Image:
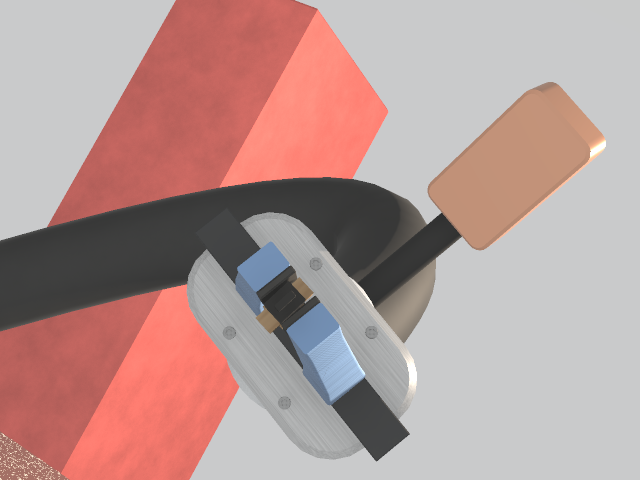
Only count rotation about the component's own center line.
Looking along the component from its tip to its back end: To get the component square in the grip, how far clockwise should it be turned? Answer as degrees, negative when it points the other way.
+4
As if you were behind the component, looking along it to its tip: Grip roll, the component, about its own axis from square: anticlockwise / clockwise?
clockwise
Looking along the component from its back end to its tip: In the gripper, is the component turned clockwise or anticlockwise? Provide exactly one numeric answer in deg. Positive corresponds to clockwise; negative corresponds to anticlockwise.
+4
